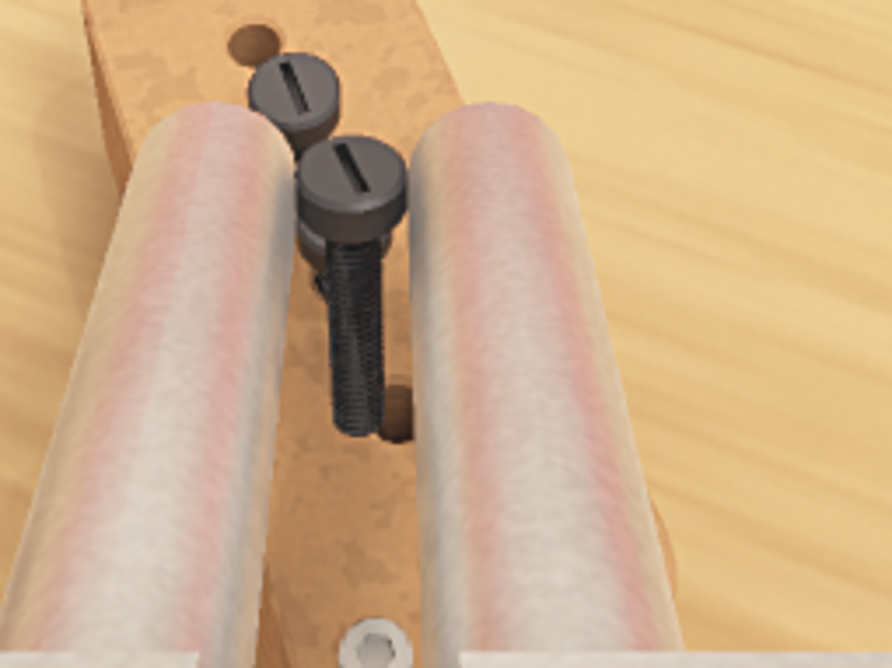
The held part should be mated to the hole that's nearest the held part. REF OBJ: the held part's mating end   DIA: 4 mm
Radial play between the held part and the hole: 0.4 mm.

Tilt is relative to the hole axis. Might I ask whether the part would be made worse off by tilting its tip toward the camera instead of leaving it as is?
Yes
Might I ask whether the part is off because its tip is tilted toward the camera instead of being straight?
Yes
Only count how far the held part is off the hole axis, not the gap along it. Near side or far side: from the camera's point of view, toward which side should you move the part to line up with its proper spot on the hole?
Far side
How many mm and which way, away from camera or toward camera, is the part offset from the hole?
2.7 mm toward the camera.
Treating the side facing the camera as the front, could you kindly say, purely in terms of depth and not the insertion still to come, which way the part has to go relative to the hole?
Toward the back
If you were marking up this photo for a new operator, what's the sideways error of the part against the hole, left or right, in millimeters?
Left, 2.9 mm
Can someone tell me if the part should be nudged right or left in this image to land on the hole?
It should be nudged right.
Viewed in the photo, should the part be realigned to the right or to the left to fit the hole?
Right
